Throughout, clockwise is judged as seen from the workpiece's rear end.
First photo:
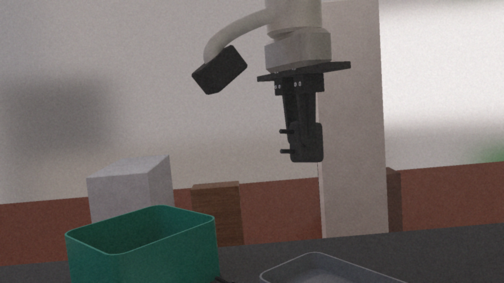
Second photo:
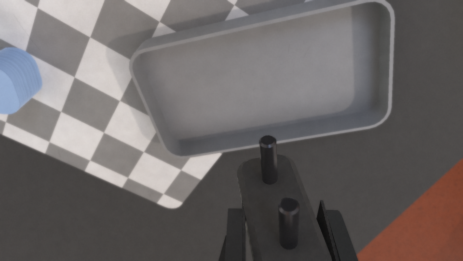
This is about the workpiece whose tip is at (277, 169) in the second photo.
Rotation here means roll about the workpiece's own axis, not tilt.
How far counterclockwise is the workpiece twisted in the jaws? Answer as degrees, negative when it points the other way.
-10
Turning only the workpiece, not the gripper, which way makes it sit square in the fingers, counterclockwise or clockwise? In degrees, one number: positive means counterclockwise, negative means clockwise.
10
